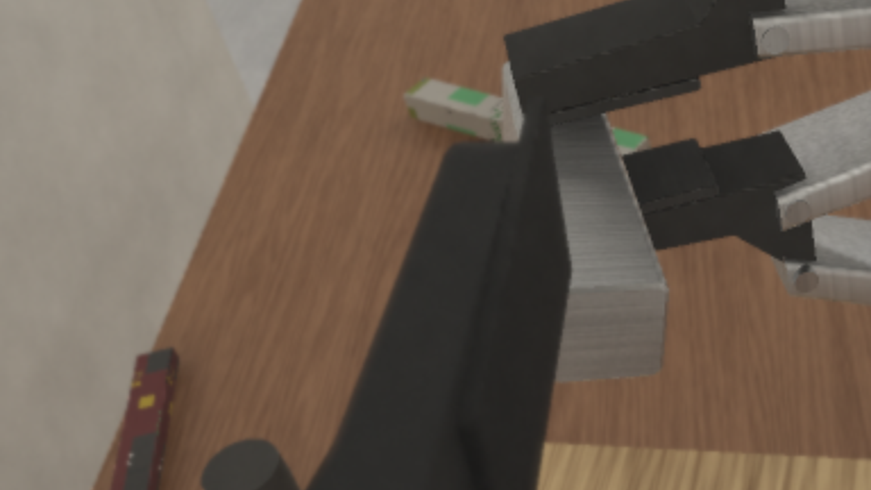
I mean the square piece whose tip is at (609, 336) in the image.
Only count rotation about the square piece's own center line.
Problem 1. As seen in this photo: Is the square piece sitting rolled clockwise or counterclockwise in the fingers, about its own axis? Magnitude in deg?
Clockwise, 14 deg

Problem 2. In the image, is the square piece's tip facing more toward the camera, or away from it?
Toward
